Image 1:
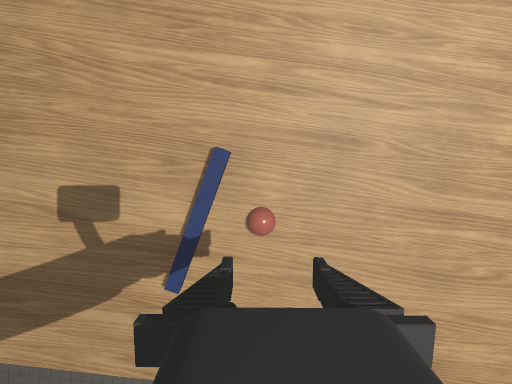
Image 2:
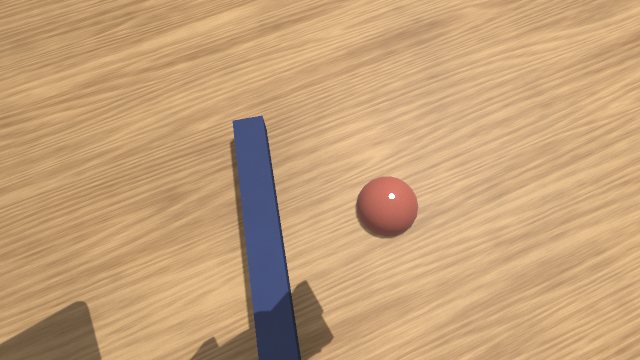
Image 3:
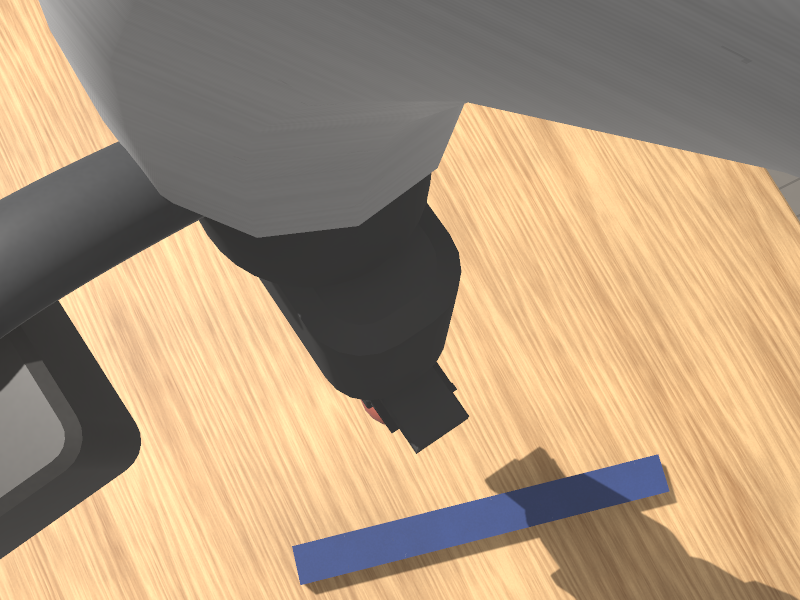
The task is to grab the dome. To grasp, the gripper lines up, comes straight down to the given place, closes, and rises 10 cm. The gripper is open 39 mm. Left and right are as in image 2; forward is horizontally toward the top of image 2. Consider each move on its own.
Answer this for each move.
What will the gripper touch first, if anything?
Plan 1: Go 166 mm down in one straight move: Nothing
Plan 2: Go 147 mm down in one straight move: Nothing
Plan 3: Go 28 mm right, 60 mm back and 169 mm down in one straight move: Nothing
